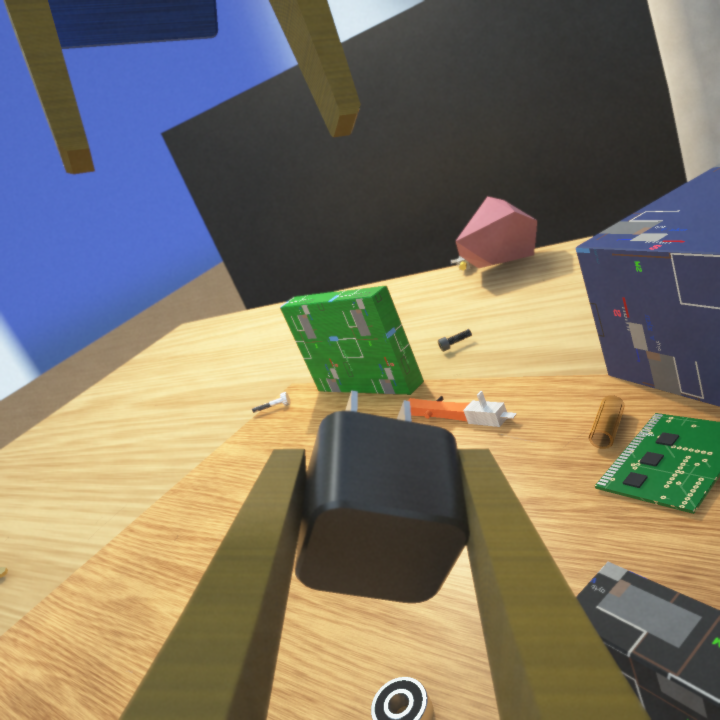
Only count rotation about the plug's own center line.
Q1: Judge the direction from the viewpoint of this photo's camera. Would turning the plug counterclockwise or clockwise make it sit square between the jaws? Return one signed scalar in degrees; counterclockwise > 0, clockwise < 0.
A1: 15

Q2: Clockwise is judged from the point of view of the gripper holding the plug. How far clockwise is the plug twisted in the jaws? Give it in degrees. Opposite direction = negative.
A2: 15

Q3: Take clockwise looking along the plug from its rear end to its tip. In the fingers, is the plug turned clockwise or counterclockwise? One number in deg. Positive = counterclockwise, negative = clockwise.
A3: -15
